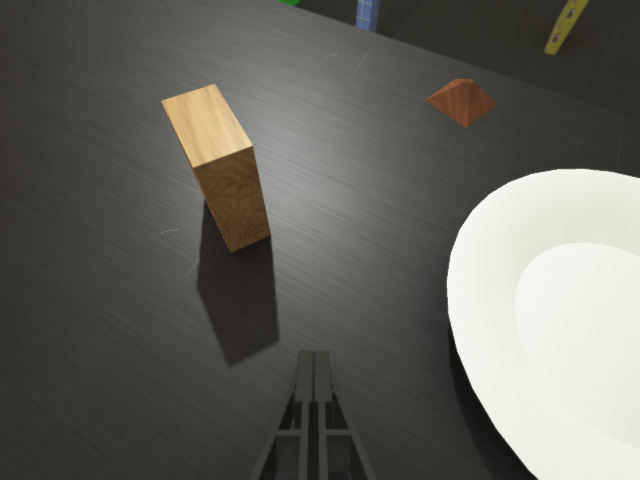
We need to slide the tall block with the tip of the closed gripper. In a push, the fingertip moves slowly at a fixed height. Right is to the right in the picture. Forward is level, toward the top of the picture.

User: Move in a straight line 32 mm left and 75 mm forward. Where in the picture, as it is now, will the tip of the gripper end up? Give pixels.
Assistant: (254, 212)

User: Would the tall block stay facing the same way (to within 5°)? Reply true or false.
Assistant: false

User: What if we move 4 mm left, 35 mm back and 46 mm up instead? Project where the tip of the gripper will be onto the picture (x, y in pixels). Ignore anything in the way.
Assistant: (297, 468)
